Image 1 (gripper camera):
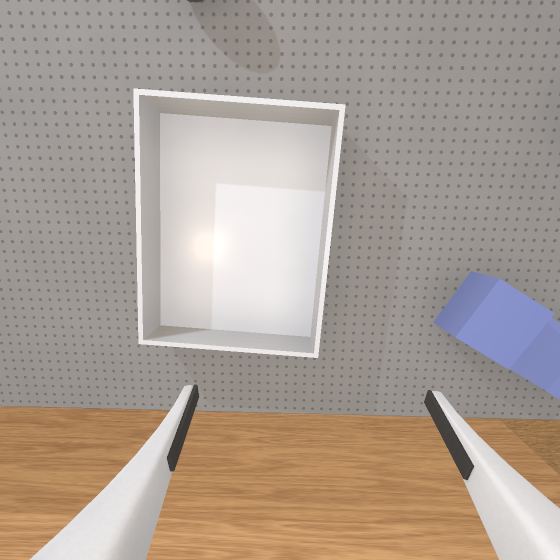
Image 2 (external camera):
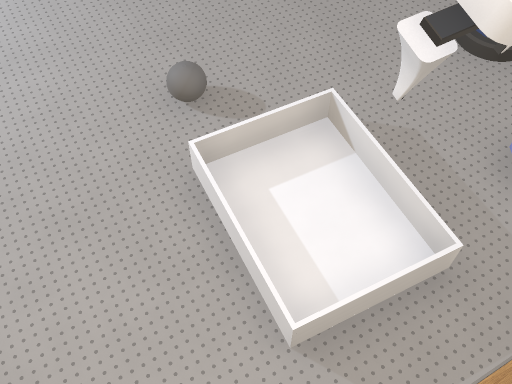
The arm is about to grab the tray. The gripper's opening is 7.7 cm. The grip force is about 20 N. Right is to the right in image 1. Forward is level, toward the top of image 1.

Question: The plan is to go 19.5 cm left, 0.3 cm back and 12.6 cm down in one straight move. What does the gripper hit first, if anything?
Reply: Nothing
